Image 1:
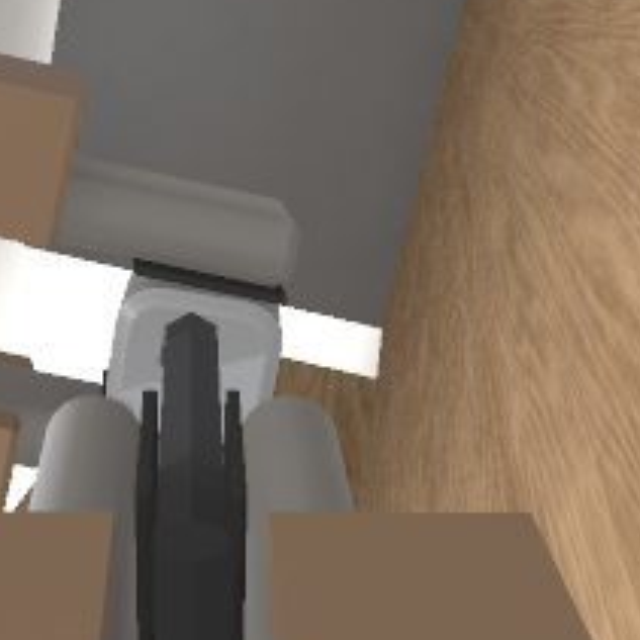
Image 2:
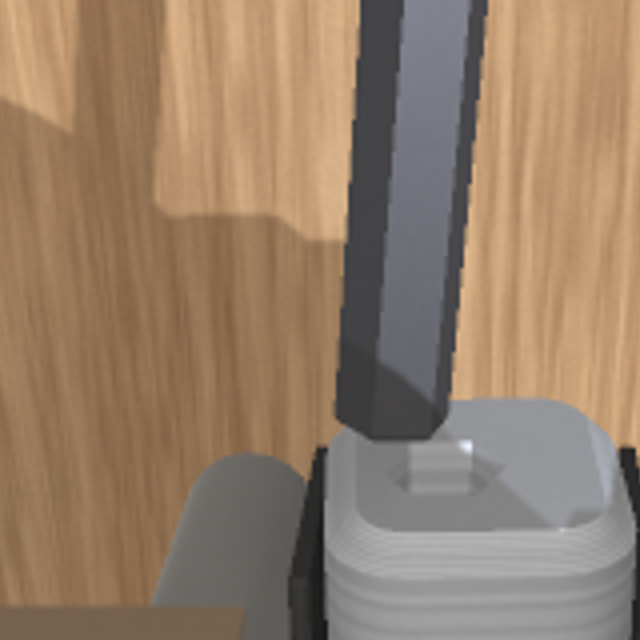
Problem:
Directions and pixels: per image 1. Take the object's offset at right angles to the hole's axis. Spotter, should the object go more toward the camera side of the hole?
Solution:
No
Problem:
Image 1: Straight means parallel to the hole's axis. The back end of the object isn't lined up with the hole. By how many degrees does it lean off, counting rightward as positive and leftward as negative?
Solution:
+2°
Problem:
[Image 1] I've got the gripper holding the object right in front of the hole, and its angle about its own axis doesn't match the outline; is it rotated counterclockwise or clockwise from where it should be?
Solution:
It's rotated 9° counterclockwise from where it should be.
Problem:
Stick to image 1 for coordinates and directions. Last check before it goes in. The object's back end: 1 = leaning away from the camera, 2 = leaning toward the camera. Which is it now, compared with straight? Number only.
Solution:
1
